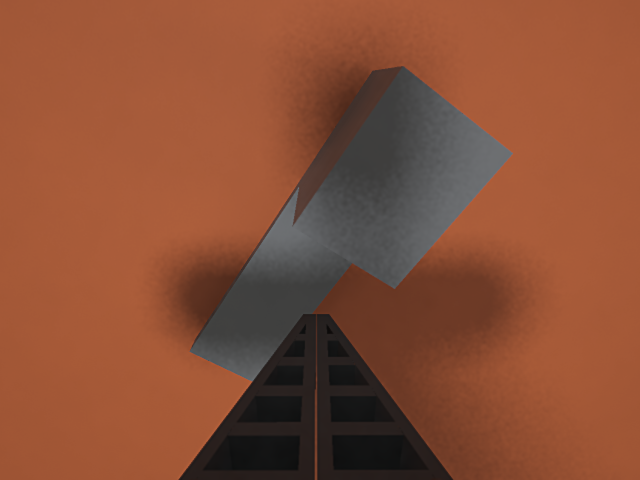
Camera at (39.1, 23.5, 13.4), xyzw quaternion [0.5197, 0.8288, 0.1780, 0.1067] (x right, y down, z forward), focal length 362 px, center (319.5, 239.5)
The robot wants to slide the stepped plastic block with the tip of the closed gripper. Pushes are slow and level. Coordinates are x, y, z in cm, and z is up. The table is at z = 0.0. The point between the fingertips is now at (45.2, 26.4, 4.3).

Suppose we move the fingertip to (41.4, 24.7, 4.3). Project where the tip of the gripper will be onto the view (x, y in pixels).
(321, 186)

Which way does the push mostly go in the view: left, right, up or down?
up

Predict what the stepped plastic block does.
It slides, and turns clockwise by about 5° (seen from above).
